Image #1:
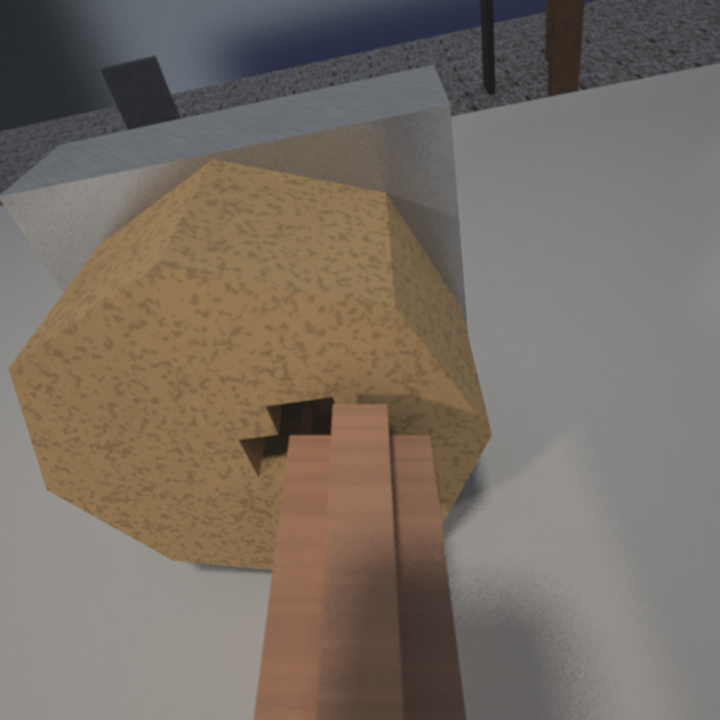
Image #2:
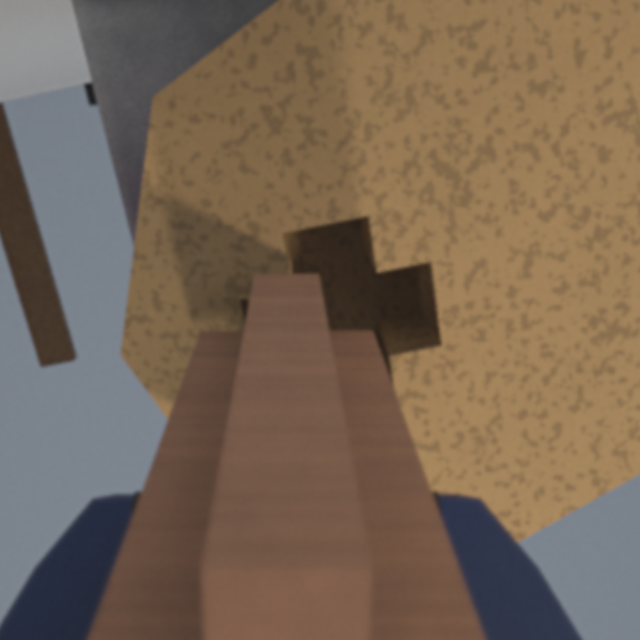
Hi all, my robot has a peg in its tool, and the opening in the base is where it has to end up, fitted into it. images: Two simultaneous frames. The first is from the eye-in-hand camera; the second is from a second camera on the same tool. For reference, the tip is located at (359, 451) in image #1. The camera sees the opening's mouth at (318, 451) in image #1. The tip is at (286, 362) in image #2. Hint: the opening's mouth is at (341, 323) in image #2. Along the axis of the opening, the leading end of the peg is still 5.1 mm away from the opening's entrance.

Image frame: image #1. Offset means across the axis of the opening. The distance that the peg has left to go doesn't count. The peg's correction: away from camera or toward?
Away from the camera.
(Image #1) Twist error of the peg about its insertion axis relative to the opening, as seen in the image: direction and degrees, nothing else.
clockwise 11°
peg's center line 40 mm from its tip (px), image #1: (359, 630)
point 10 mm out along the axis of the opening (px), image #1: (315, 484)
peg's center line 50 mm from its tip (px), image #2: (286, 451)
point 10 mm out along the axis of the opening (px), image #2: (344, 335)
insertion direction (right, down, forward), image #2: [0.00, -0.44, 0.90]
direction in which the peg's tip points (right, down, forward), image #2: [0.00, -0.44, 0.90]
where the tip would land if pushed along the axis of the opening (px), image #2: (286, 355)
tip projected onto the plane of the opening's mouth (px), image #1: (359, 434)
